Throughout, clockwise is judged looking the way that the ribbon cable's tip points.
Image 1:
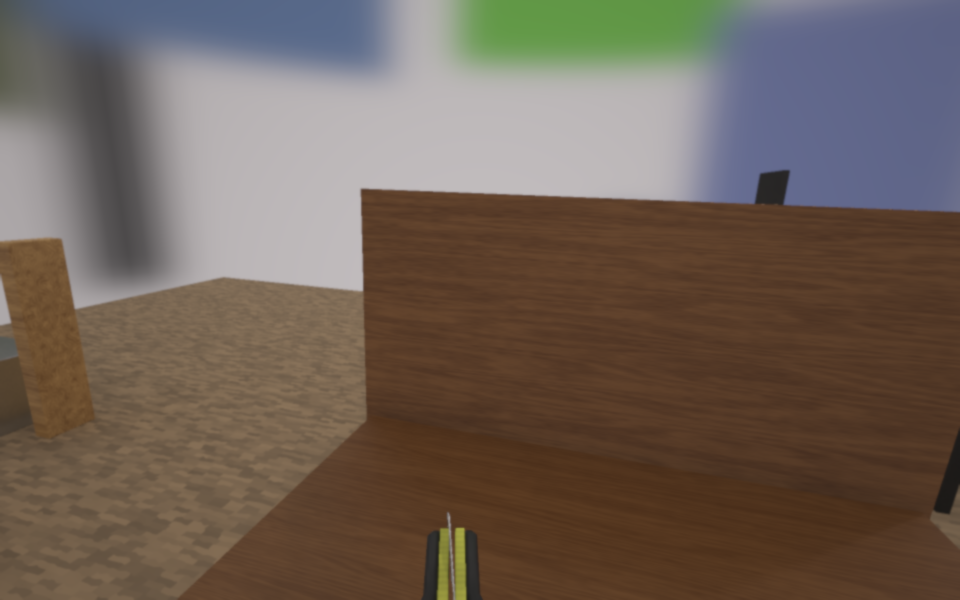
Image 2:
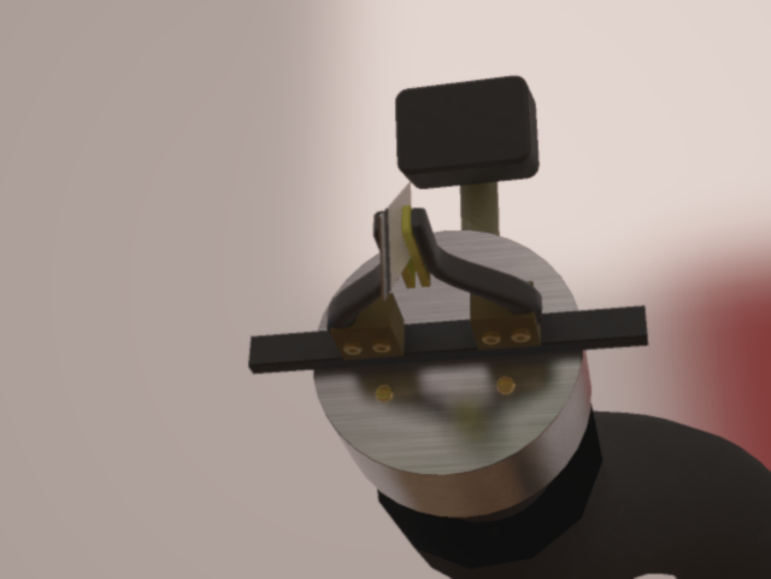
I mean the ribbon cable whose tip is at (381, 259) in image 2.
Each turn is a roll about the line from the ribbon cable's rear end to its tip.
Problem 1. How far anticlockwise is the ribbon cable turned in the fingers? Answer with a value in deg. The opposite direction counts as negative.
5
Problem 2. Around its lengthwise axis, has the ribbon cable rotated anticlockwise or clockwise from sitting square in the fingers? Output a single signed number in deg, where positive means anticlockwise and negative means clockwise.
5
